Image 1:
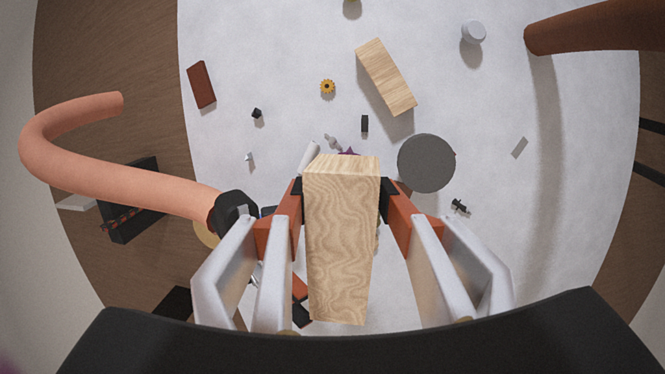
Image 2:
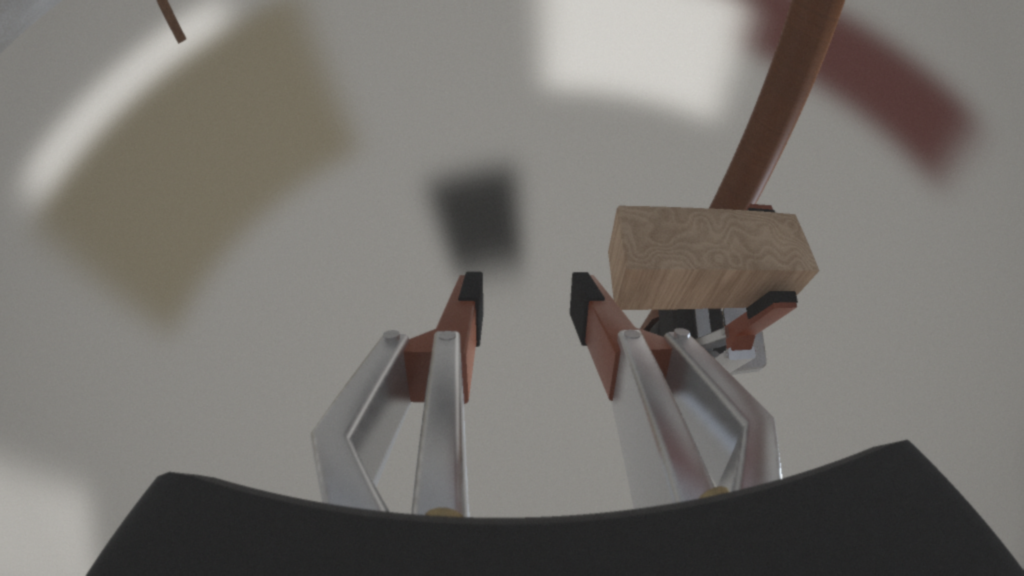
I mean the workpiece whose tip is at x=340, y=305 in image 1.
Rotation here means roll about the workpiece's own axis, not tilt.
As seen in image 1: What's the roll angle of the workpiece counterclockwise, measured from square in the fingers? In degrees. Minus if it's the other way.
-10
